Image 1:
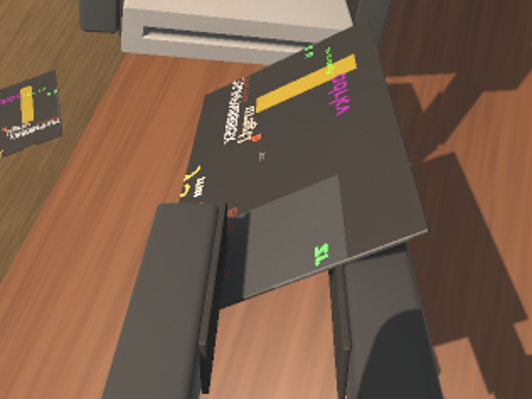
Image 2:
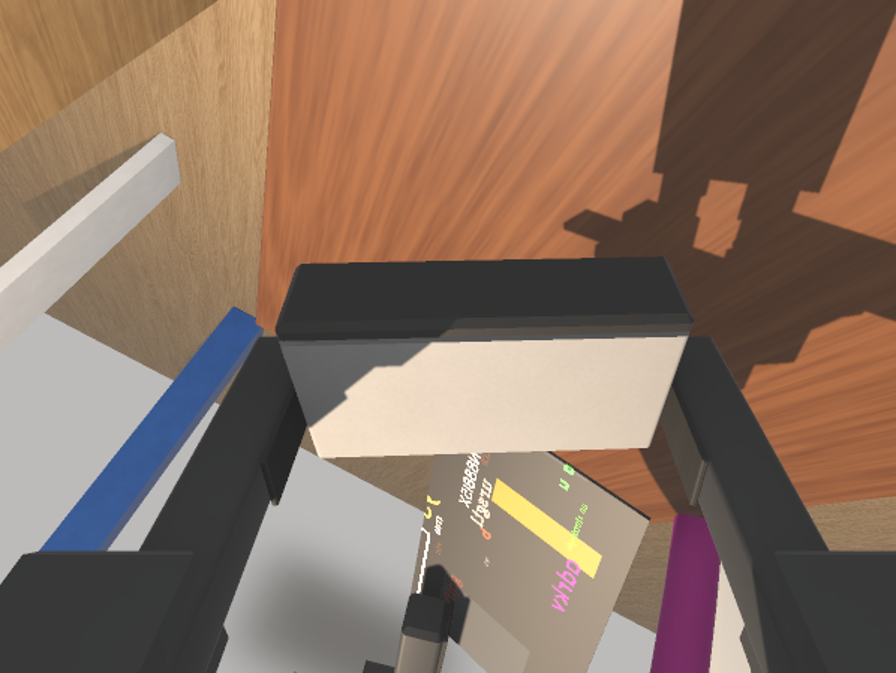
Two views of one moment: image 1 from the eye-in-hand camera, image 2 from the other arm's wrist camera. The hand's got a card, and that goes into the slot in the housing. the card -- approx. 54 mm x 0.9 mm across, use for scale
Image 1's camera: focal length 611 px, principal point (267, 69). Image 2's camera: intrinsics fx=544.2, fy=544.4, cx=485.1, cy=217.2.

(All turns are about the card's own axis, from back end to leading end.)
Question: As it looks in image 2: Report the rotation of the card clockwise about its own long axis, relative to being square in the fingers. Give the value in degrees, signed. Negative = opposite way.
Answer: 29.3

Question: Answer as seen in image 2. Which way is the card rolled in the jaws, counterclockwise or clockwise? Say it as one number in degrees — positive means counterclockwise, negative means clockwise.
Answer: -29.3
